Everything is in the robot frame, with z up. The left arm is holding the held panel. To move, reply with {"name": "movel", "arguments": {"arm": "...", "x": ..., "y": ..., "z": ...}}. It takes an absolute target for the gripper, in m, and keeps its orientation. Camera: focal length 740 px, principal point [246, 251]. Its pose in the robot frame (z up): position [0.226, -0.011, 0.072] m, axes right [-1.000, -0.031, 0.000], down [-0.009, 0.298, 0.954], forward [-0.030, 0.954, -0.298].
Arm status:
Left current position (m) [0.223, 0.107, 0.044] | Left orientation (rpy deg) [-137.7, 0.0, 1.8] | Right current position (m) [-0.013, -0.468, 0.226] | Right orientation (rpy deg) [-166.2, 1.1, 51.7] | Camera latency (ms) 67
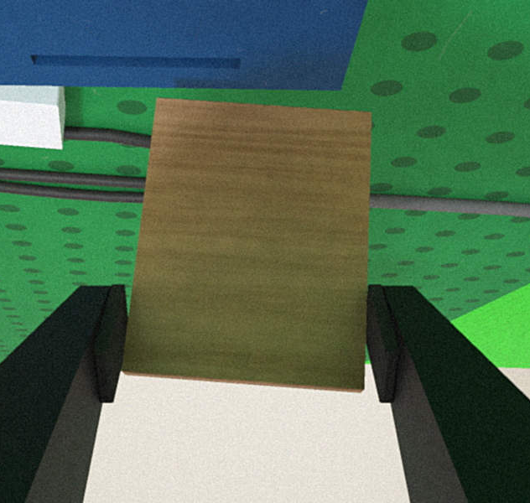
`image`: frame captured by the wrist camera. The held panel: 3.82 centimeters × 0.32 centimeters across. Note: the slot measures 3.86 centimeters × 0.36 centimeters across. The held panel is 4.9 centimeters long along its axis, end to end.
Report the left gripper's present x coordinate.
0.223 m

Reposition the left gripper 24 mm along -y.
{"name": "movel", "arguments": {"arm": "left", "x": 0.223, "y": 0.083, "z": 0.044}}
